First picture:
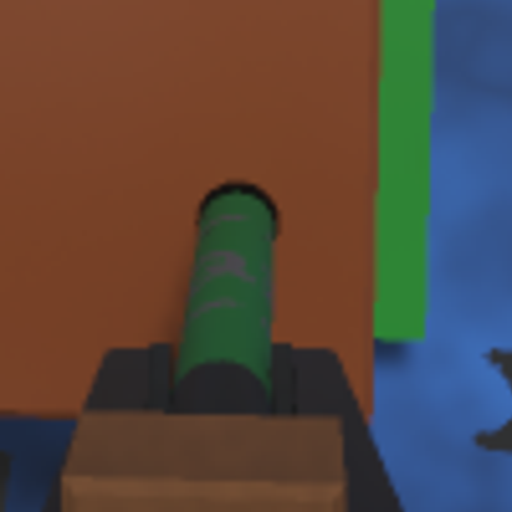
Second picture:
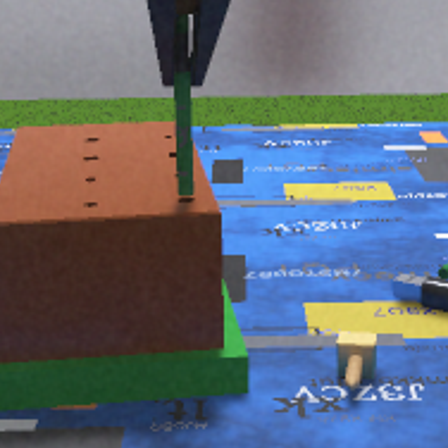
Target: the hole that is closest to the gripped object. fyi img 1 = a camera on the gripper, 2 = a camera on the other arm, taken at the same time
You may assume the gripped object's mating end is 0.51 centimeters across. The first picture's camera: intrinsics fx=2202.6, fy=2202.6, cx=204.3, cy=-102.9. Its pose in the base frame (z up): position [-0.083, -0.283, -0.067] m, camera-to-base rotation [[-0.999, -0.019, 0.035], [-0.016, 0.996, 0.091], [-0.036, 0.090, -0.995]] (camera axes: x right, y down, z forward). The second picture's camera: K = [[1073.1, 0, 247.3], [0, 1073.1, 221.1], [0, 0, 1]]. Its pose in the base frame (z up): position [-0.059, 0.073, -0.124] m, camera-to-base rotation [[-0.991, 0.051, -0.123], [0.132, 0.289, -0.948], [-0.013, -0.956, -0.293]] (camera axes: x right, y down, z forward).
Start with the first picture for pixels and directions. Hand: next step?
It's lined up and straight, so guide it straight in.
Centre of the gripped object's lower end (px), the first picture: [237, 228]
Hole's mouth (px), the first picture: [237, 222]
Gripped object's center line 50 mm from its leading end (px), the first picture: [213, 489]
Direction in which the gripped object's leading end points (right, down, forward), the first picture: [0.04, -0.09, 1.00]
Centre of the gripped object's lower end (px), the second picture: [185, 194]
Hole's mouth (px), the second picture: [186, 200]
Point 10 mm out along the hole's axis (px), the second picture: [185, 168]
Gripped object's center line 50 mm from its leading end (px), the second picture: [180, 32]
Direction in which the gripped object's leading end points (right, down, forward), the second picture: [0.01, 0.96, 0.29]
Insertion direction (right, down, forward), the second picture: [0.01, 0.96, 0.29]
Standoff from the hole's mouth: 2 mm
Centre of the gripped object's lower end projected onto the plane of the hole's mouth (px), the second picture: [186, 200]
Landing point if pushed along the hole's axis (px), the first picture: [237, 222]
